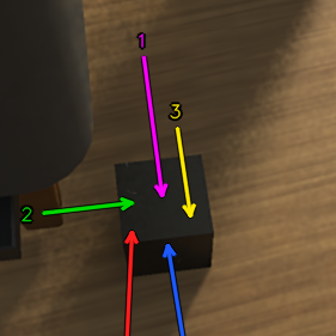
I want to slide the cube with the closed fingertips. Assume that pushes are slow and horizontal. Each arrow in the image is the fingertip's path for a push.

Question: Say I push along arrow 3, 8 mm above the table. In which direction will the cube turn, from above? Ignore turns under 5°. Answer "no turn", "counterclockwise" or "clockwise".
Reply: clockwise
